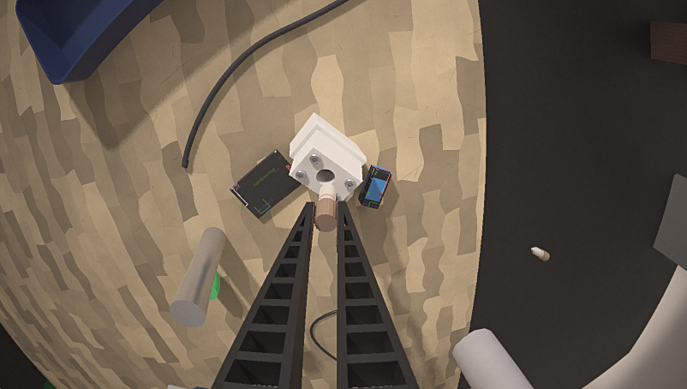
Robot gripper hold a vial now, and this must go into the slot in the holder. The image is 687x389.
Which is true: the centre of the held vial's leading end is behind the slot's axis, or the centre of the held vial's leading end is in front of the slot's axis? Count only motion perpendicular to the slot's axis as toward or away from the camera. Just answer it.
Behind

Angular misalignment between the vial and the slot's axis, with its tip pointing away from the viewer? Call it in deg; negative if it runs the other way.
+2

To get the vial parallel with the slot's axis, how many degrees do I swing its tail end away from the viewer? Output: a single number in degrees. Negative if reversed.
+2

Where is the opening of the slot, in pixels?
x=325, y=177

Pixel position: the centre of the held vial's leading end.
x=328, y=183

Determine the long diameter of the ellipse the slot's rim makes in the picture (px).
19

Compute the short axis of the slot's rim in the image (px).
16

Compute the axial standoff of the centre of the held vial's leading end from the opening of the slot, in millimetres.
2.5

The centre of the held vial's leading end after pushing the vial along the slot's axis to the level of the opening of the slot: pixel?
x=328, y=181

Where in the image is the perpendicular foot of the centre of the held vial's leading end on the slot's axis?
x=325, y=179
